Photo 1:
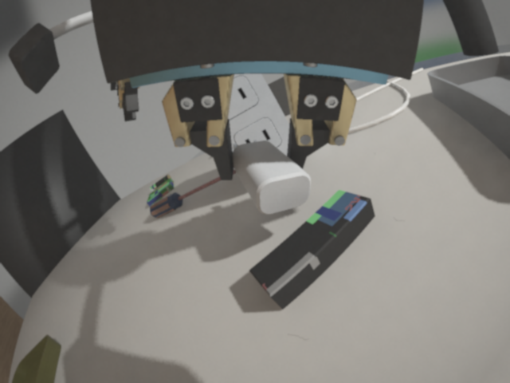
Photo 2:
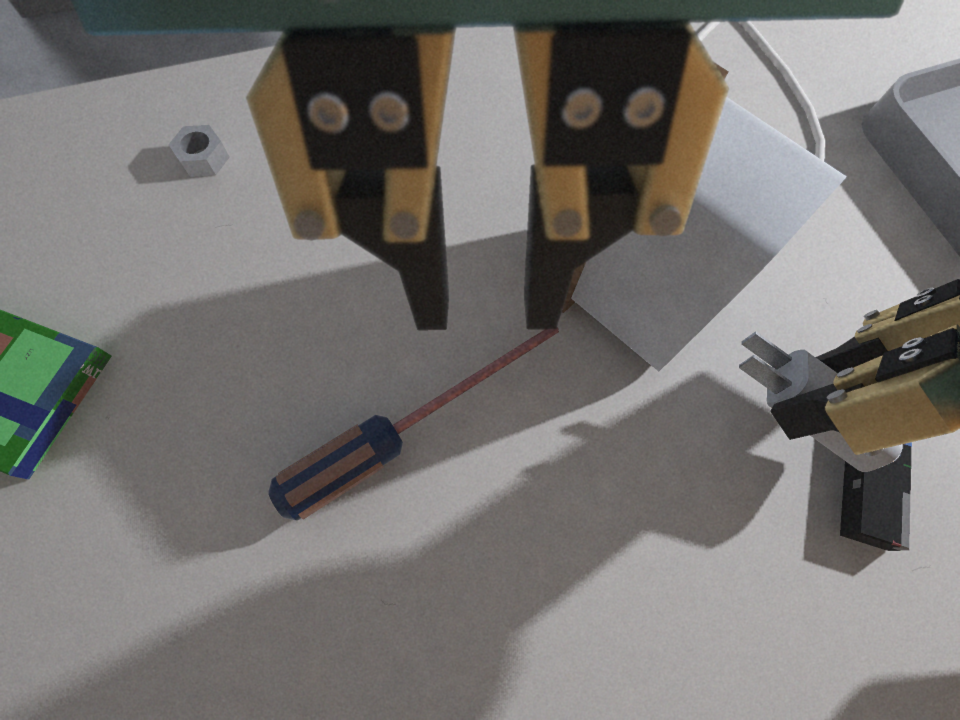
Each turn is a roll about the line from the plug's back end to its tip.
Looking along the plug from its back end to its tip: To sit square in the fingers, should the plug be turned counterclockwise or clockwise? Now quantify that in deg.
clockwise, 2.0 deg
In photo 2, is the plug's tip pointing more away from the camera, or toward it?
toward
